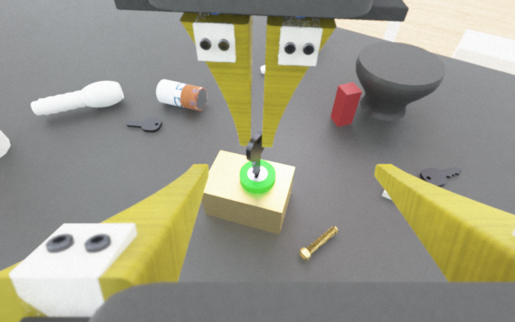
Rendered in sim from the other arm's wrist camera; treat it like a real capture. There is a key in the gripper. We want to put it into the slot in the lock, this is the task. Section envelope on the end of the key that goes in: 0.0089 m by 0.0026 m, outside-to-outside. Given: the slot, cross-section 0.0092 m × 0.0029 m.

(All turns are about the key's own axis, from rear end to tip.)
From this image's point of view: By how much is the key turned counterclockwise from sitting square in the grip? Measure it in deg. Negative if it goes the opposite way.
-29
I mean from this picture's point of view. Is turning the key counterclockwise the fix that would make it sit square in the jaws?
yes
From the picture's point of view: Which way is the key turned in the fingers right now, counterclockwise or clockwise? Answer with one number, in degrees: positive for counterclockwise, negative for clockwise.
-29
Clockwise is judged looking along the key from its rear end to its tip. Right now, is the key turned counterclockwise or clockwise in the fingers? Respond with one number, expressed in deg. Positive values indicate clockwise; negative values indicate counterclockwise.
29
